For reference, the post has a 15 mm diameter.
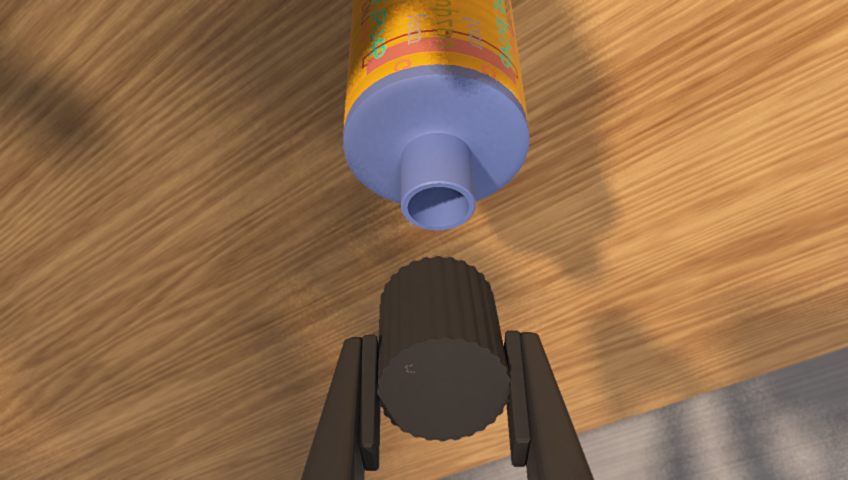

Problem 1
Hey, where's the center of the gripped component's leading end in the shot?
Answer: [437, 305]
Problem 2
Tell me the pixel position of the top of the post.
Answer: [438, 207]
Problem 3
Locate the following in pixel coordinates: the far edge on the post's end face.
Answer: [438, 231]
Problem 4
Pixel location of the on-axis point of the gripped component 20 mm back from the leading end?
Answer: [442, 375]
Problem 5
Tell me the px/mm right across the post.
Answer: 5.0
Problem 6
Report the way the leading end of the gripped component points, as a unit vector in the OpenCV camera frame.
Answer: [-0.03, -0.49, 0.87]
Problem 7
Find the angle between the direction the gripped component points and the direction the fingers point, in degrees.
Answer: 22 deg
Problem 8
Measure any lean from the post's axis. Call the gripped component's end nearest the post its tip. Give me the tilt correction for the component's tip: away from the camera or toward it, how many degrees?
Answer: Toward the camera, 22°
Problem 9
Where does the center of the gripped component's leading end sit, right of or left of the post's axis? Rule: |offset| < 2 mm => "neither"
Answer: neither
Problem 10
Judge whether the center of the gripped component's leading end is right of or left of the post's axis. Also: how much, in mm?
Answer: Left, 0.8 mm
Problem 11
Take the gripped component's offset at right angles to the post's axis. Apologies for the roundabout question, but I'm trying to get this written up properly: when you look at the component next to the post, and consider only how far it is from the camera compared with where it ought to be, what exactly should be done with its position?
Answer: Move it closer to the camera
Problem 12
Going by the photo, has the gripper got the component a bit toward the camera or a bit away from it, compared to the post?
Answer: A bit away from the camera, 1.6 mm.
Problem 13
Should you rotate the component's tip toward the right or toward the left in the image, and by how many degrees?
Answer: Toward the right, 2°
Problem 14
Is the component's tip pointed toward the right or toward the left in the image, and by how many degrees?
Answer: Toward the left, 2°
